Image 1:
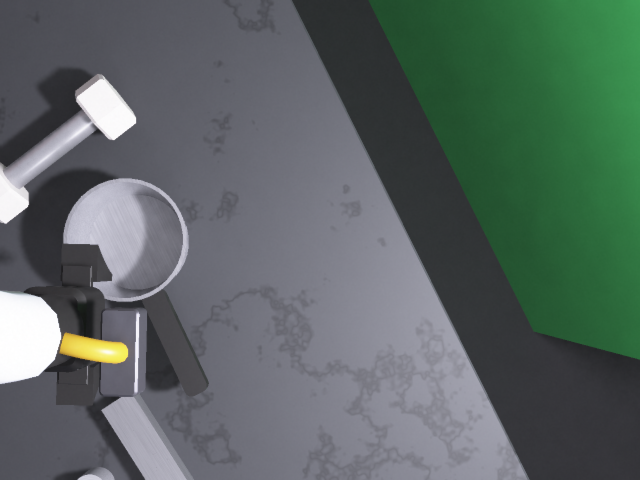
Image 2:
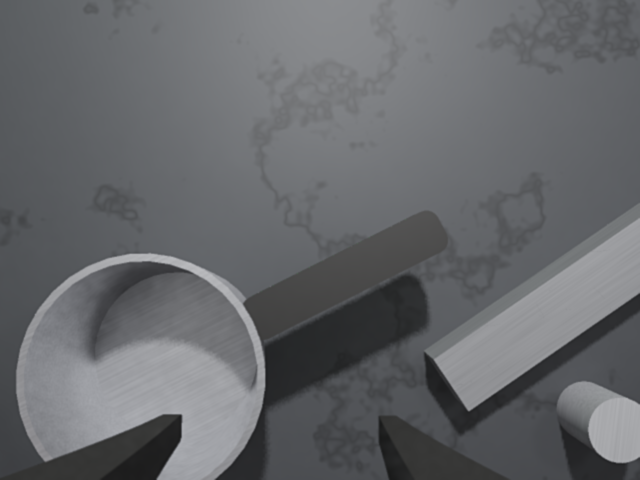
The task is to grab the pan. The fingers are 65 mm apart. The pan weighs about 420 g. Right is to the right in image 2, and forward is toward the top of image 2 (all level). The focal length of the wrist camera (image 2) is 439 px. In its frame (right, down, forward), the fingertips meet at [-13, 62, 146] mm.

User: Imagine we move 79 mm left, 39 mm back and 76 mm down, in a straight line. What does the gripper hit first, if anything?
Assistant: The pan

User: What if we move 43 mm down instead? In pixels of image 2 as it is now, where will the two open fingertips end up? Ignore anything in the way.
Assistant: [212, 388] and [364, 389]

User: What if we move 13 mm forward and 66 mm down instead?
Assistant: [224, 346] and [359, 347]

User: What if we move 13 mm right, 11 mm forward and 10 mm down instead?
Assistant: [228, 384] and [410, 386]

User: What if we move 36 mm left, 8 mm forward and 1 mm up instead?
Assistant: [72, 401] and [270, 403]

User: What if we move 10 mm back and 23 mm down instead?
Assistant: [200, 430] and [370, 431]

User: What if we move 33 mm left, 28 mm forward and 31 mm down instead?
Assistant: [124, 326] and [285, 327]

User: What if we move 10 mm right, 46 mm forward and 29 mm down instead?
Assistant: [231, 282] and [392, 283]
